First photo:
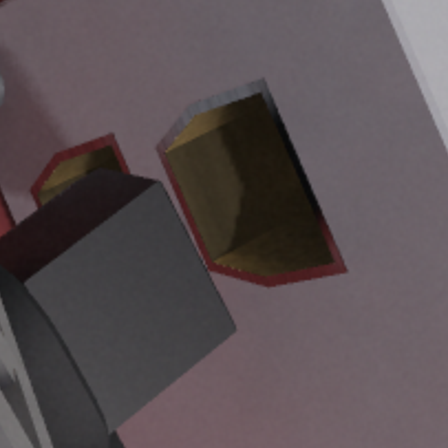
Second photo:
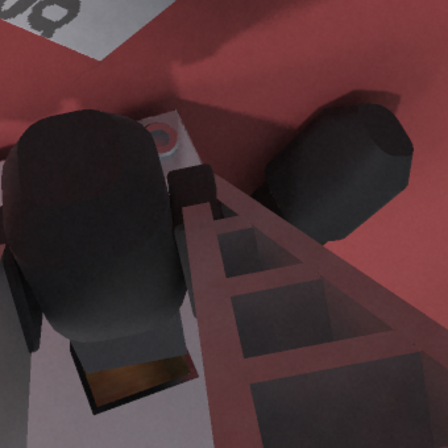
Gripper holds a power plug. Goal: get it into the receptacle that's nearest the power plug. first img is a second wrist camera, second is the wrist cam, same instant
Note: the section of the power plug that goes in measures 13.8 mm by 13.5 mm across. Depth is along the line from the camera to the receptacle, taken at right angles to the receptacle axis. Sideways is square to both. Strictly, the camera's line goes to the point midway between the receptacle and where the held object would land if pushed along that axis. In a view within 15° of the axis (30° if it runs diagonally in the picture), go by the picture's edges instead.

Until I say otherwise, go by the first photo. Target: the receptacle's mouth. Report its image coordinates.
[241, 192]

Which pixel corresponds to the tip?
[150, 240]

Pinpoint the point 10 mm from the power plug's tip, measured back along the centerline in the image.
[50, 317]

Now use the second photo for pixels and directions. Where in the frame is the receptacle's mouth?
[125, 342]

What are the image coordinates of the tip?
[130, 317]

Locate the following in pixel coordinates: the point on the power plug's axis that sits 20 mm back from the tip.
[101, 240]

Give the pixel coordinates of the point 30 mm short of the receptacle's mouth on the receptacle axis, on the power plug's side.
[143, 254]

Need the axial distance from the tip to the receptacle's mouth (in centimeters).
1.0

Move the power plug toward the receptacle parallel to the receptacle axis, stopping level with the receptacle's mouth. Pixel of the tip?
[125, 342]

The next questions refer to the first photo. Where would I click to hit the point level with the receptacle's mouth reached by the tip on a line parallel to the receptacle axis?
[241, 193]

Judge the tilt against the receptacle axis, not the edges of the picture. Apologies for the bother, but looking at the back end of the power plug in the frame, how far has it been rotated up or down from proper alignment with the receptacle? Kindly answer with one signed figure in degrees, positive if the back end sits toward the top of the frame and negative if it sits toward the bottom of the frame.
-10°

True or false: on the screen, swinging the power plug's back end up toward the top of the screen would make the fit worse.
False

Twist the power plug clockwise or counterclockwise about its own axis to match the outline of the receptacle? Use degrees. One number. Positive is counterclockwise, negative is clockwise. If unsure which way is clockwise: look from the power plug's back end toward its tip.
14

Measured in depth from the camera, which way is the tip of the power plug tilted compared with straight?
Toward the camera

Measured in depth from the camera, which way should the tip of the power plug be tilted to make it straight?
Away from the camera
